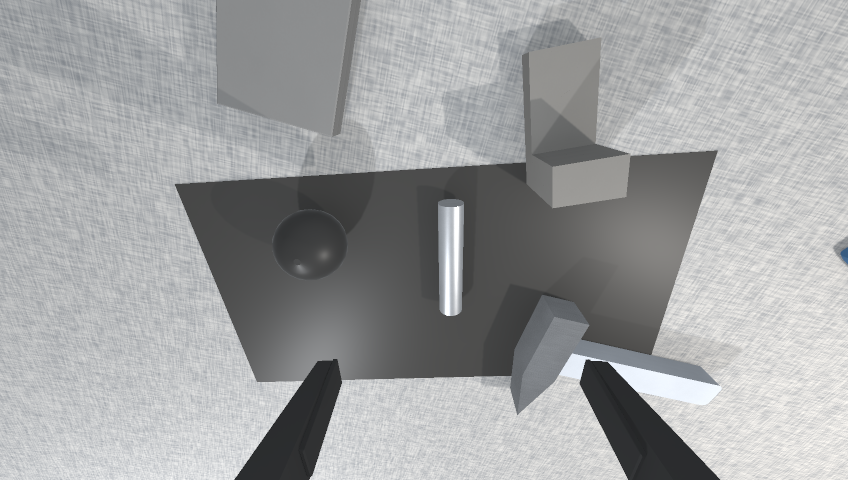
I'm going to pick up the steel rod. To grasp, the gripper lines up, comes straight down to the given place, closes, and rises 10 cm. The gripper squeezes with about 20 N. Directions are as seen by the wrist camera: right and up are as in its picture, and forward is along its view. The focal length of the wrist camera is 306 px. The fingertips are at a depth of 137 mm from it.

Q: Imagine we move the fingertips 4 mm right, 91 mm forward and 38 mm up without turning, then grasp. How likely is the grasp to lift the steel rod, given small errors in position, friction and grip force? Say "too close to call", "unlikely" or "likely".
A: unlikely
